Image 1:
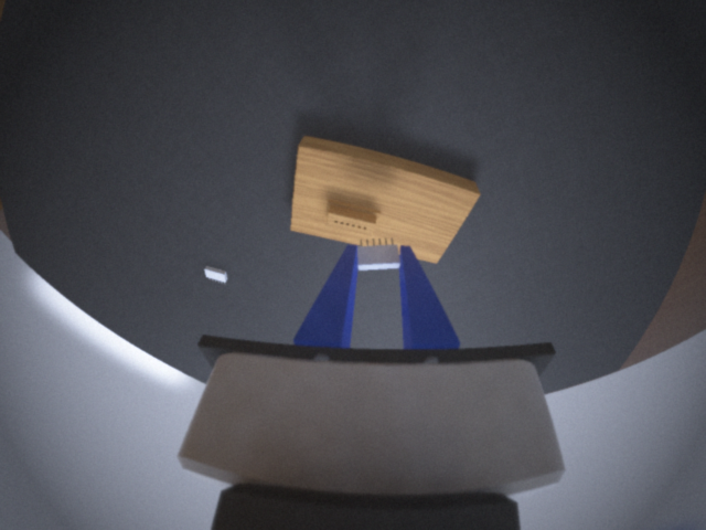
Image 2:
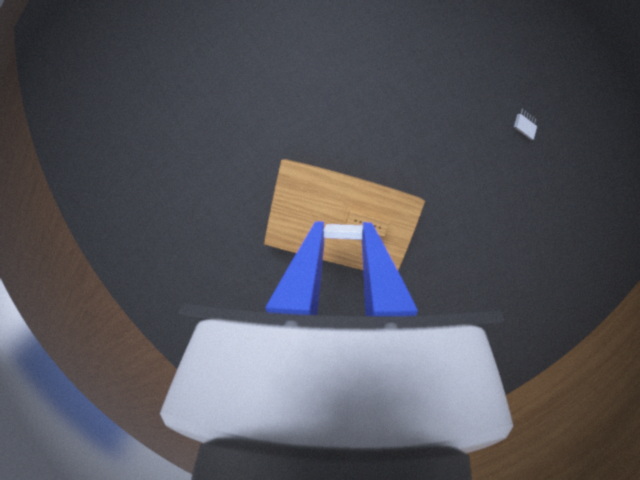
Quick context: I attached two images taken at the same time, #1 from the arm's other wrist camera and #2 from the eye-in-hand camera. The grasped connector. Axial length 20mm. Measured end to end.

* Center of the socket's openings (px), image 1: (350, 225)
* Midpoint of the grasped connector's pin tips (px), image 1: (376, 239)
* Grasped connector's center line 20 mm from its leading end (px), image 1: (379, 266)
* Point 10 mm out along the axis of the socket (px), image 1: (348, 236)
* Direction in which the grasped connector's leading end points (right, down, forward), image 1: [-0.02, -0.77, 0.63]
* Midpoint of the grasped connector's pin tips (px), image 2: (345, 225)
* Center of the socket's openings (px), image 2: (367, 224)
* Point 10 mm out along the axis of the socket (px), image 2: (369, 229)
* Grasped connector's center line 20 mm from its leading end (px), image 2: (342, 235)
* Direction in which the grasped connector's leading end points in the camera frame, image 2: [0.18, -0.33, 0.93]
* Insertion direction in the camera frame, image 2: [0.06, -0.36, 0.93]
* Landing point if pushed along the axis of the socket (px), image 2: (344, 221)
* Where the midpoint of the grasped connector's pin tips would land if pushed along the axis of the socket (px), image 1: (377, 228)

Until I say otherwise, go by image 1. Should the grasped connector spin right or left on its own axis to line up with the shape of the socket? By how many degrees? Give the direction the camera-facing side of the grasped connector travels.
Right, 16°

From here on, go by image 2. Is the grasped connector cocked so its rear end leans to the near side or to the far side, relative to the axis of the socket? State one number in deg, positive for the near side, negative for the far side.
3
